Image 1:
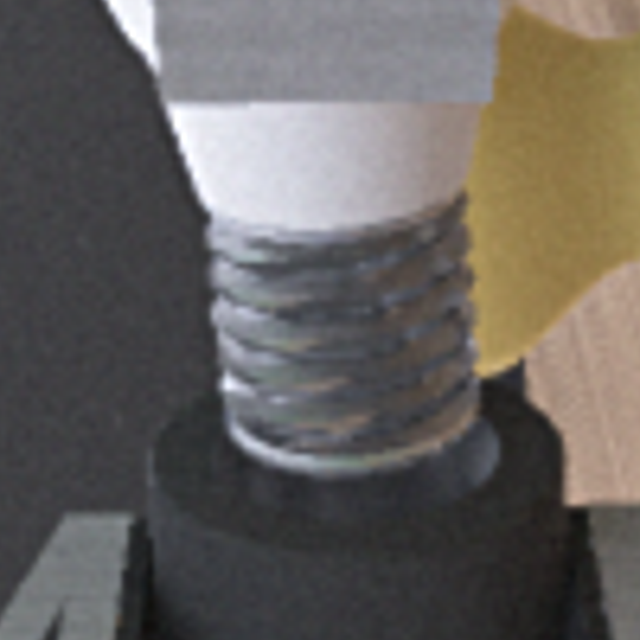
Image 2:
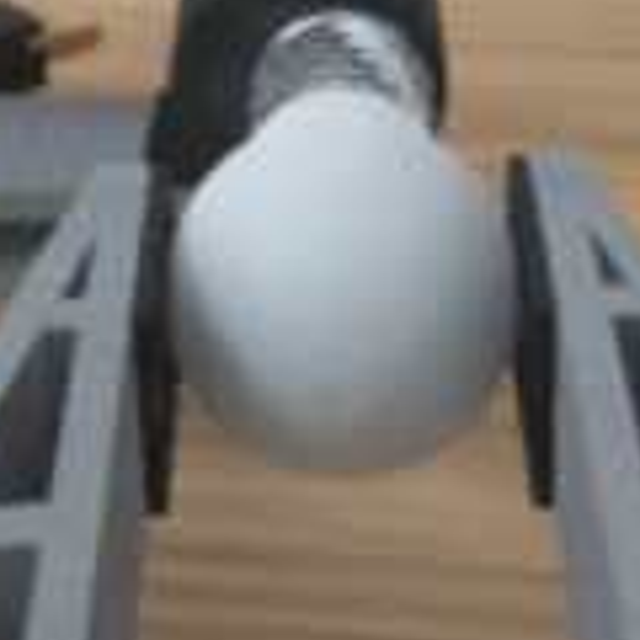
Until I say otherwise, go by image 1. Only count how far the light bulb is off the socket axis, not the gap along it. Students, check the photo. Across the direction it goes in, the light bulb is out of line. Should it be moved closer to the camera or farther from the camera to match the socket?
Closer
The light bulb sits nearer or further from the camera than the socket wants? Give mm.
Further, 3.2 mm.
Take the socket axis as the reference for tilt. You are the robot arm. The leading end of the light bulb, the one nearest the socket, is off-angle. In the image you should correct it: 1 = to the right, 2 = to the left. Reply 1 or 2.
2
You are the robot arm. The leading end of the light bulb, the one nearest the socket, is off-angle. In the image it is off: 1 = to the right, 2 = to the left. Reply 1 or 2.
1
